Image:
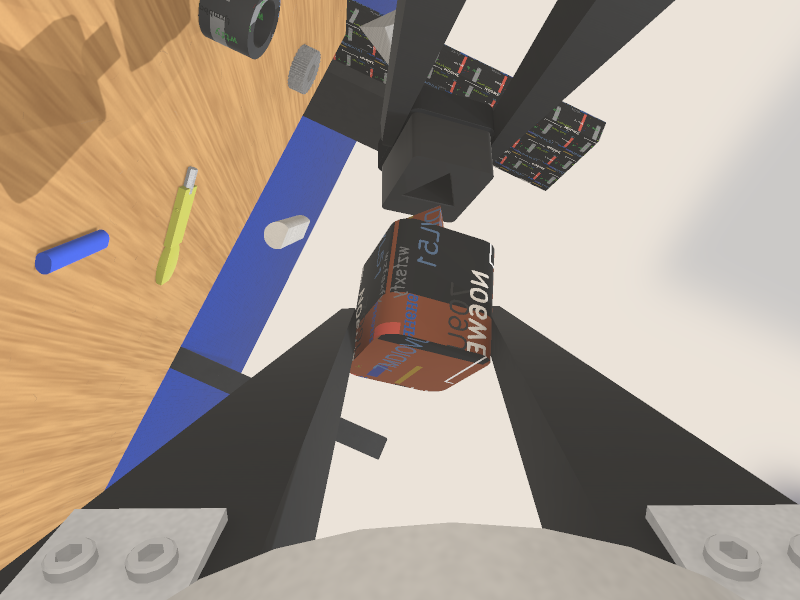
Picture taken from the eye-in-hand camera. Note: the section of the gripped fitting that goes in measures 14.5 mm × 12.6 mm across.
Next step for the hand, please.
Swing the gripped fitting's back end 6° right and 4° away from the camera, pivoting on its tip. Move the gripped fitting 2.1 mm right and 1.0 mm away from the camera. Then guide it straight in.
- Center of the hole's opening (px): x=435, y=192
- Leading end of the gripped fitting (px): x=429, y=219
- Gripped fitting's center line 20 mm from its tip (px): x=423, y=276
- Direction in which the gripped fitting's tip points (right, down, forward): [0.11, -0.89, 0.45]
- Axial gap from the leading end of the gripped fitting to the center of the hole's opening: 10.3 mm
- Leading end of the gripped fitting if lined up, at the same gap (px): x=436, y=220
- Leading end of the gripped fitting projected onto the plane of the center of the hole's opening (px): x=428, y=190
